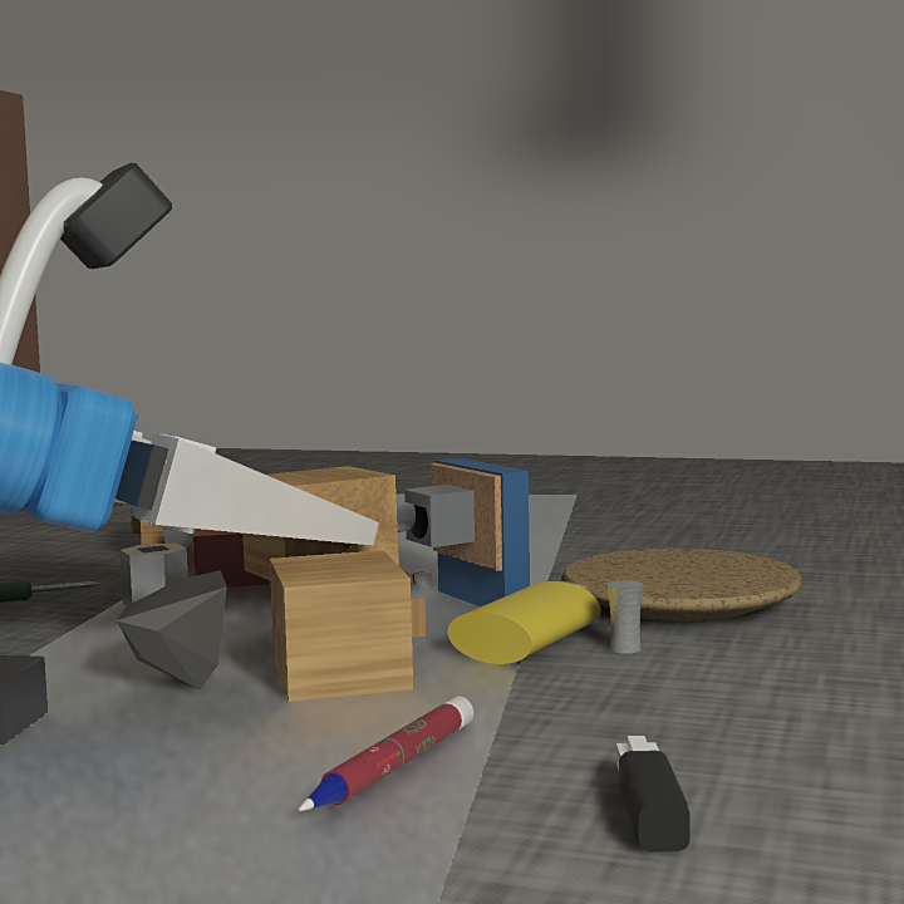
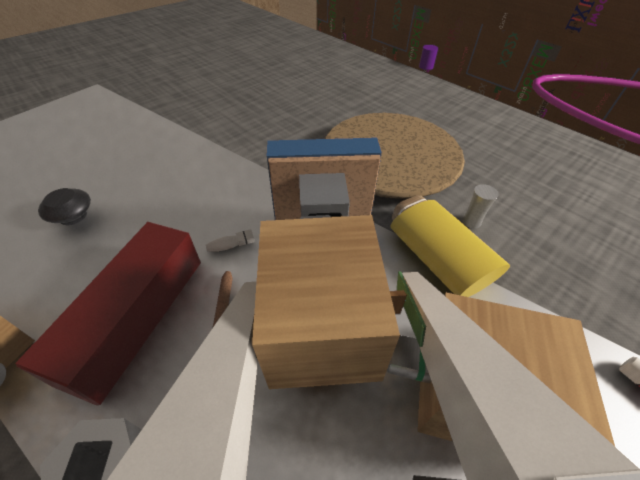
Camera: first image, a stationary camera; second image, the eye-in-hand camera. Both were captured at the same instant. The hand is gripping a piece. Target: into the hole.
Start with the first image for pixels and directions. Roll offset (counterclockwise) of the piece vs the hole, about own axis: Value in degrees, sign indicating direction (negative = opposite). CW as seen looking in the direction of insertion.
1.2
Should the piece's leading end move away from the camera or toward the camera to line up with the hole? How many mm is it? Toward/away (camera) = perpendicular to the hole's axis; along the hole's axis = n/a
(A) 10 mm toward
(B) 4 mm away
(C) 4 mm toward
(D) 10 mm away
C
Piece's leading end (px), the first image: (406, 512)
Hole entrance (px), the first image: (417, 518)
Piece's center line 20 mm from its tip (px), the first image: (367, 517)
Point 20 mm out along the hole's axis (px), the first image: (378, 523)
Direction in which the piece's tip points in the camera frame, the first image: [0.85, -0.08, 0.52]
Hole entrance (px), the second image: (324, 221)
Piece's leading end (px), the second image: (315, 222)
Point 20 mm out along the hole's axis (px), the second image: (327, 252)
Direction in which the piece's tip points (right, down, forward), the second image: [-0.07, -0.75, 0.66]
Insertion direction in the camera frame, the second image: [-0.07, -0.75, 0.66]
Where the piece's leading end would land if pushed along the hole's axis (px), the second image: (314, 218)
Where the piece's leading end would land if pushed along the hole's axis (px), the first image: (412, 511)
